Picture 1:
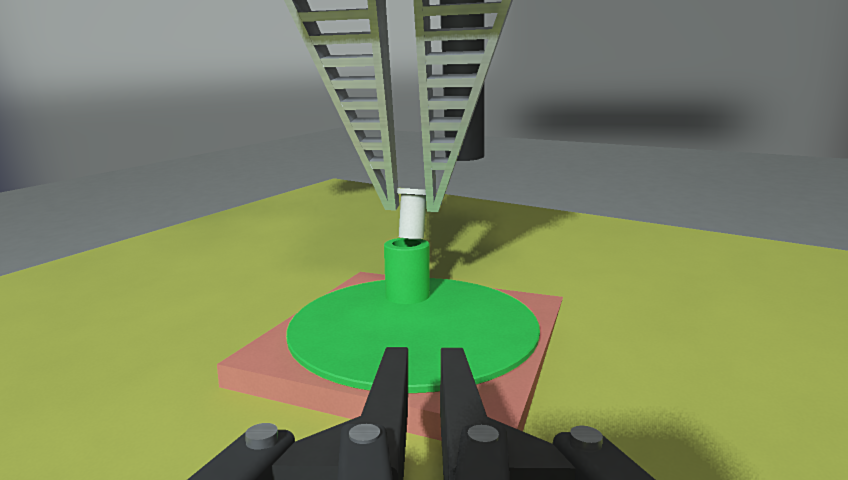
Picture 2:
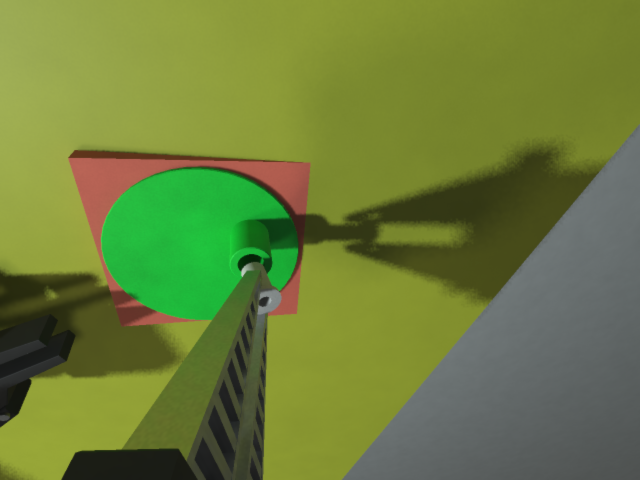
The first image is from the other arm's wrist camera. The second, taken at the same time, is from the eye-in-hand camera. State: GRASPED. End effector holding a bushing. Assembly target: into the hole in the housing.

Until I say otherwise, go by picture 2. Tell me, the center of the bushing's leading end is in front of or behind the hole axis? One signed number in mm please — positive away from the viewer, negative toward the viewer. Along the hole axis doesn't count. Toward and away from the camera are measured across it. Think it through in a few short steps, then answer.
Picture 2: tip at (252, 271), hole at (251, 264)
Picture 1: tip at (411, 237), hole at (406, 243)
Let g be the gap along the axis, d the offset away from picture 2's camera, and s the offset to the right in picture 2
s ≈ 0.5 mm
In picture 2 it looks 3.0 mm out along the axis: 0.63 g + 0.78 d = 3.0
In picture 1 it looks 2.3 mm out along the axis: 0.96 g - 0.1 d + 0.25 s = 2.3
Solving: g = 2.5 mm, d = 1.9 mm
Answer: 1.9

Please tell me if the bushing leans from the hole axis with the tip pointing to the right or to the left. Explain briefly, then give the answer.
Tip at (252, 271)
10 mm back along its center line: (258, 286)
If it were straight, that would be at (253, 286)
The difference has a component of 4.9 px to the right
At about 2.46 px/mm, that's 4.9 / 2.46 = 2.0 mm
Its tail end leans asin(2.0 / 10) = 12° that way, so its tip points to the left
Answer: left
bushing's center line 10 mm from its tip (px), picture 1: (412, 212)
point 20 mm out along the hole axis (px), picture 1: (405, 194)
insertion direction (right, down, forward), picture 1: [0.01, 0.96, 0.27]
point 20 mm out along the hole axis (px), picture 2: (253, 296)
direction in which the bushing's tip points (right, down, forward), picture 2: [-0.38, -0.55, 0.74]
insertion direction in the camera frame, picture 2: [-0.19, -0.57, 0.80]
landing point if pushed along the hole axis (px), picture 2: (252, 267)
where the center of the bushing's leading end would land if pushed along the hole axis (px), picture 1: (411, 243)

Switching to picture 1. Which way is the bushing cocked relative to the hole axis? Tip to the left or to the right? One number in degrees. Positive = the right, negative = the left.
-4

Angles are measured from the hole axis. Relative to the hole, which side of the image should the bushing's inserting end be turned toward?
Right
